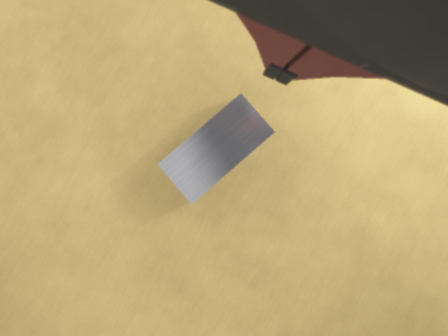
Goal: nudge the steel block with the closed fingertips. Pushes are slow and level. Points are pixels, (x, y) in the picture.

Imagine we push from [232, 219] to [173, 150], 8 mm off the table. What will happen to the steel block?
It slides, and turns clockwise by about 50° (seen from above).
